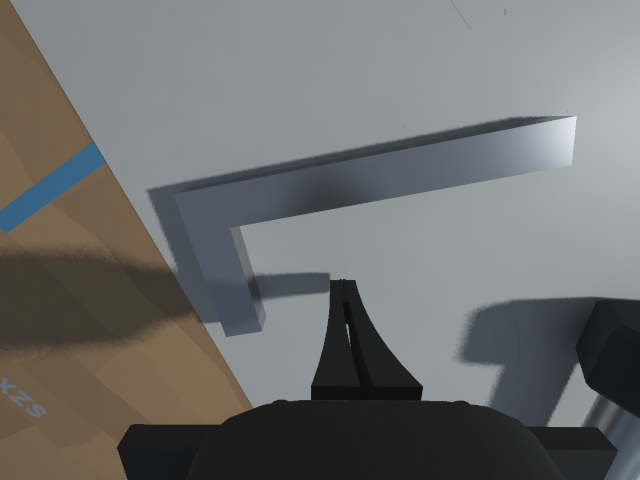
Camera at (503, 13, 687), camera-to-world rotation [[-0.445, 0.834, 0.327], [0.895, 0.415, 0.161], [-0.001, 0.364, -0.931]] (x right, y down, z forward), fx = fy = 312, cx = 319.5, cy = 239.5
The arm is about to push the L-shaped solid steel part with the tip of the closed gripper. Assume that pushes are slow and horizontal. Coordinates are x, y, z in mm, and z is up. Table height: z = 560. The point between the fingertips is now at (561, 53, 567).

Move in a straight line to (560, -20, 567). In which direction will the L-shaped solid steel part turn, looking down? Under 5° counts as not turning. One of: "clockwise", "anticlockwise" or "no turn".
clockwise
